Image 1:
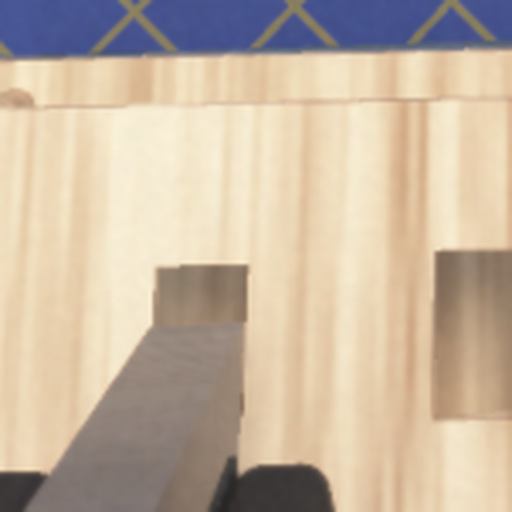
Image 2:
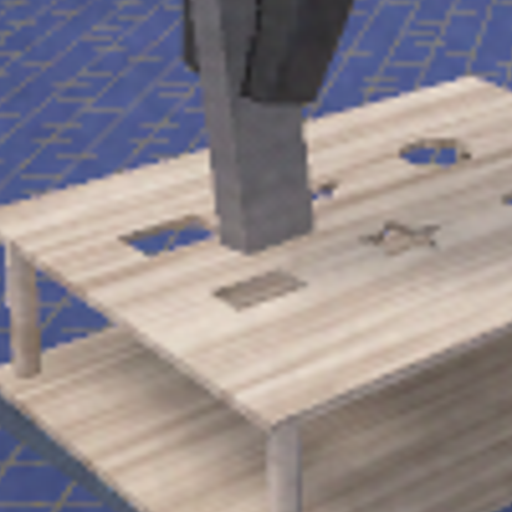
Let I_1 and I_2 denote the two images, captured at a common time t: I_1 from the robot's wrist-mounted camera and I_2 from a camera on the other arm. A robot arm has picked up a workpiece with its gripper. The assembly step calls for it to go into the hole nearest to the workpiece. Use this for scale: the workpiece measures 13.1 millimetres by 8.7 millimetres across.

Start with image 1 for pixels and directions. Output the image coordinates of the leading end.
(193, 403)
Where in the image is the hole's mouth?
(198, 340)
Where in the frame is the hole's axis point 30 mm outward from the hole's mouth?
(90, 474)
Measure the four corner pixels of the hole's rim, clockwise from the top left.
(154, 265), (248, 263), (243, 417), (147, 419)
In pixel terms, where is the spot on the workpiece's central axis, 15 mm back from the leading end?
(161, 466)
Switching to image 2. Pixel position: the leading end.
(268, 238)
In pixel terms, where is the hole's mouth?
(260, 288)
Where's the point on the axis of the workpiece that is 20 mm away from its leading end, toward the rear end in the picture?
(255, 125)
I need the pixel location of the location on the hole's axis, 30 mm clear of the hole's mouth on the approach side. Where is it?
(255, 121)
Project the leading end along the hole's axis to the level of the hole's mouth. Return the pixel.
(268, 280)
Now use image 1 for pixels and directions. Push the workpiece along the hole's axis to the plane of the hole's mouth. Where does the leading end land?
(215, 372)
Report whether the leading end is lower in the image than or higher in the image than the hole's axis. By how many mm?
3 mm lower
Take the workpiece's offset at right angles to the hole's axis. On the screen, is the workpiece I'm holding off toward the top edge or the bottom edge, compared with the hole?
bottom
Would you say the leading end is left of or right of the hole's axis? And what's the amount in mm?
2 mm right
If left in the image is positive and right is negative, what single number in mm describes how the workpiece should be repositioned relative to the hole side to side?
+2 mm
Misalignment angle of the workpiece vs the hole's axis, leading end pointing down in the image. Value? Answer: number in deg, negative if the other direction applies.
2
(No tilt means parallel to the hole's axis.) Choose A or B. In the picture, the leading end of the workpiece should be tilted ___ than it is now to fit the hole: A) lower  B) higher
B
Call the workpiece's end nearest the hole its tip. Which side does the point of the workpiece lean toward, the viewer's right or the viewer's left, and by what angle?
The viewer's left, 6°
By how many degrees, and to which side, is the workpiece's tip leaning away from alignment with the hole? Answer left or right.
6 degrees, left
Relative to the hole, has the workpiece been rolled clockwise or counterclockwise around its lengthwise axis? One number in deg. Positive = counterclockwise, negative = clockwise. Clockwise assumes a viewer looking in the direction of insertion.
0
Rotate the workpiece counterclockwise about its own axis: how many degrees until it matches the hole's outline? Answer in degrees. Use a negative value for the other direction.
0
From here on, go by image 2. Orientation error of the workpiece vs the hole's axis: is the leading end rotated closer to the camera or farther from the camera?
closer
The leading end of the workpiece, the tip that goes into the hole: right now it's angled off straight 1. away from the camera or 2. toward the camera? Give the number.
2
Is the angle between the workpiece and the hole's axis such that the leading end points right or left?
right
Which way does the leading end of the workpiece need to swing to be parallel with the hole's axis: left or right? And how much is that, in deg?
5° left
